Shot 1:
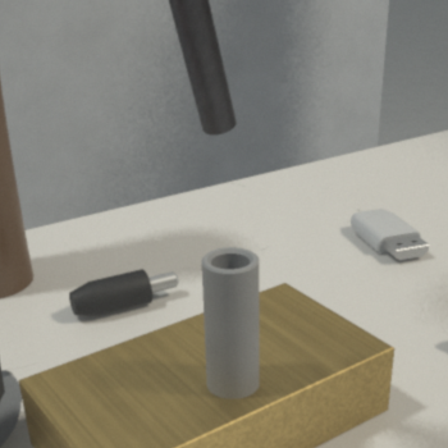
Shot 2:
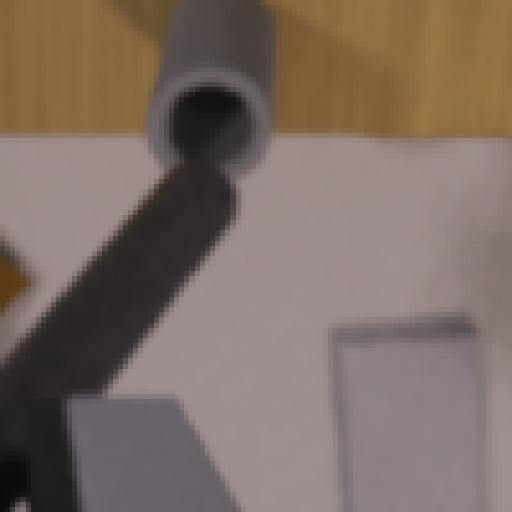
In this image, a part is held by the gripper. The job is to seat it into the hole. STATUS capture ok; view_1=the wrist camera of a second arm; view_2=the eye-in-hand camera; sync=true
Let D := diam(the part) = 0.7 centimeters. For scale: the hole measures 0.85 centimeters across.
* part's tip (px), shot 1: (219, 125)
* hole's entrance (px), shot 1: (230, 258)
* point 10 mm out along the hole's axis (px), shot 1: (229, 215)
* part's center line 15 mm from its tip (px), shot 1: (202, 55)
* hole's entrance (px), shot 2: (208, 128)
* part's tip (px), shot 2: (198, 199)
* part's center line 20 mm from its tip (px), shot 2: (107, 311)
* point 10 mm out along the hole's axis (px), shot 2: (204, 162)
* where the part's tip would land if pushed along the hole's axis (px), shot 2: (213, 95)
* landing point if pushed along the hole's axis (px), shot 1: (223, 253)
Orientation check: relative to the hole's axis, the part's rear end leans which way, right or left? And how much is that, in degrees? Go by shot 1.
11° left
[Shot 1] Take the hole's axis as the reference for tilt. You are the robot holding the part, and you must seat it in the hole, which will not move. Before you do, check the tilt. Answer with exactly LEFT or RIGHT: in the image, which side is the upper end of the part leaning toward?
LEFT
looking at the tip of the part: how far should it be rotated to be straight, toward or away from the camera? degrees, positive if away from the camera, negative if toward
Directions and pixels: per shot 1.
-13°
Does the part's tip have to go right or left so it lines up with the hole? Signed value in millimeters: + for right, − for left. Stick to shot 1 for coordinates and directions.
1.6
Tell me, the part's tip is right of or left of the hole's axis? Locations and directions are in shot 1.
left
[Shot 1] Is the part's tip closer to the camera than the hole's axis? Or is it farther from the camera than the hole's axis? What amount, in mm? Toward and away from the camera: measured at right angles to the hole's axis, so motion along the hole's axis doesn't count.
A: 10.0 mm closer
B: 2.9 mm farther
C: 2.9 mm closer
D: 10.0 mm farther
B
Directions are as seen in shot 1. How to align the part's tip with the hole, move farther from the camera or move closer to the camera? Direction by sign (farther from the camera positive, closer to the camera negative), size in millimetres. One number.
-2.9
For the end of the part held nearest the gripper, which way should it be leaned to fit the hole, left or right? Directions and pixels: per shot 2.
right
